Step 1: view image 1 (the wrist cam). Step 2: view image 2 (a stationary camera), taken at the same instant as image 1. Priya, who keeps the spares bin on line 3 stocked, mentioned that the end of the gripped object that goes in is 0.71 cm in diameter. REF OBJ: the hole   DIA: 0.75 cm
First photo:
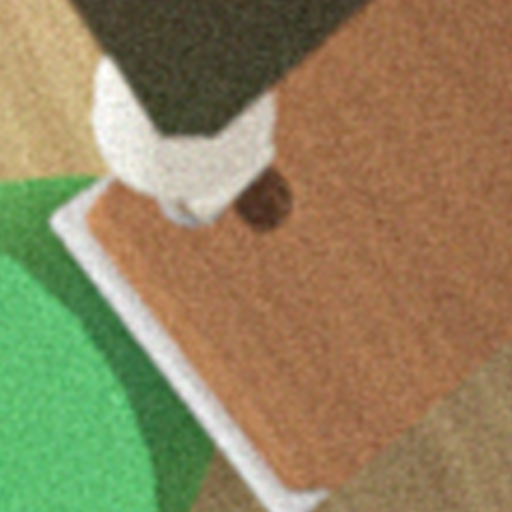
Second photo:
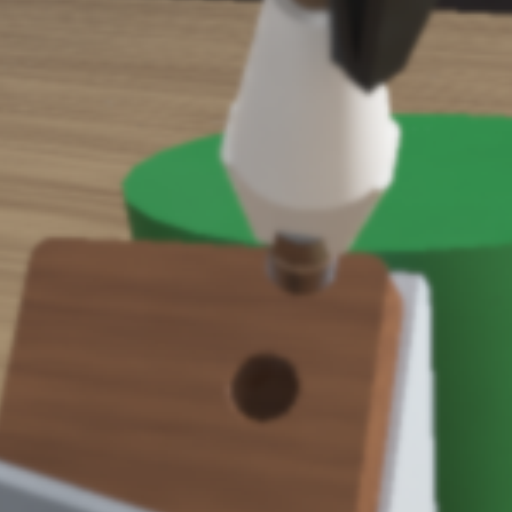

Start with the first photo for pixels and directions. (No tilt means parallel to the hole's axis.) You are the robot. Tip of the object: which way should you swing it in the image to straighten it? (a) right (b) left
b
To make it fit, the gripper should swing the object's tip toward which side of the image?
Left
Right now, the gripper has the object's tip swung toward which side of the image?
Right
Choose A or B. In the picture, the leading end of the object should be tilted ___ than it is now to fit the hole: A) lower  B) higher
B
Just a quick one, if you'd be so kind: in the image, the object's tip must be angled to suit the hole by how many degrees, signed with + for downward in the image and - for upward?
-2.7°
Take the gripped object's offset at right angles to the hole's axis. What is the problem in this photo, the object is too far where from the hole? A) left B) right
A
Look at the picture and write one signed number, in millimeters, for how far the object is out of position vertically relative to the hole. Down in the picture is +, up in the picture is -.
+2.7 mm
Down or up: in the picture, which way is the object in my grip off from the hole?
down
